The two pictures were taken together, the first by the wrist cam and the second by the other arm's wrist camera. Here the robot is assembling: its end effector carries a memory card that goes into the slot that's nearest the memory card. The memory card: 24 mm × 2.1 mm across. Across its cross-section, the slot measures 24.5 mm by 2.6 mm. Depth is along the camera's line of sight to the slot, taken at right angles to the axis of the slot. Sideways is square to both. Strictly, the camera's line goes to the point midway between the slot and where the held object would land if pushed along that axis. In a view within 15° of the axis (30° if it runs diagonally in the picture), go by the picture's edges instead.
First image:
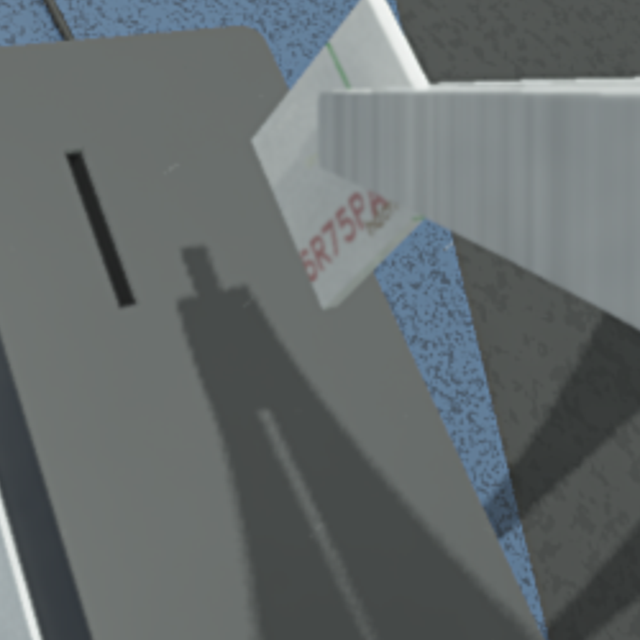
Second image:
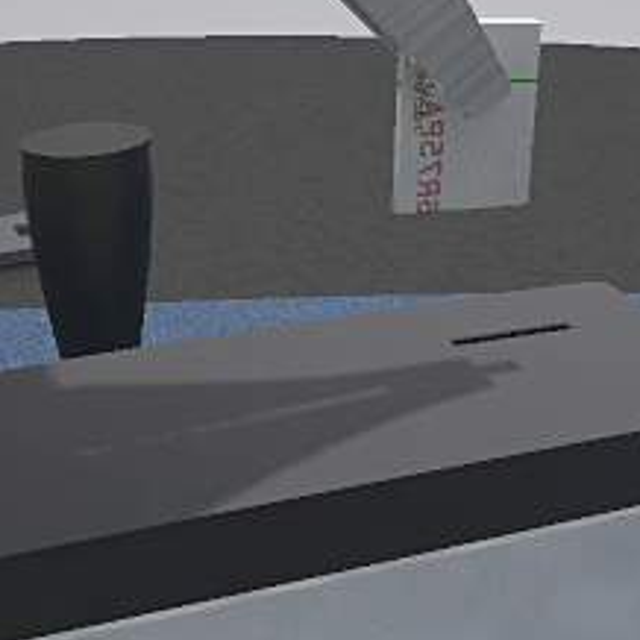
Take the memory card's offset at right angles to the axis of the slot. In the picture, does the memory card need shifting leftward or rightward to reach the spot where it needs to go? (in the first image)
It needs shifting leftward.
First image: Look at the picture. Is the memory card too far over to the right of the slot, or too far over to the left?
right
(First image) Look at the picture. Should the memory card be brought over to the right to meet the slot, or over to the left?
left
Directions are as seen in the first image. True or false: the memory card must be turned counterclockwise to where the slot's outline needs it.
True
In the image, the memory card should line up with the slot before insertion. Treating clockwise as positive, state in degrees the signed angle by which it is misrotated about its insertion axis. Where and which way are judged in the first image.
+2°
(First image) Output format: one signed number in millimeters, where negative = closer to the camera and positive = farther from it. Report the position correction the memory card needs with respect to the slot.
1
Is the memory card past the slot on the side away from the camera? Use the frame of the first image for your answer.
No
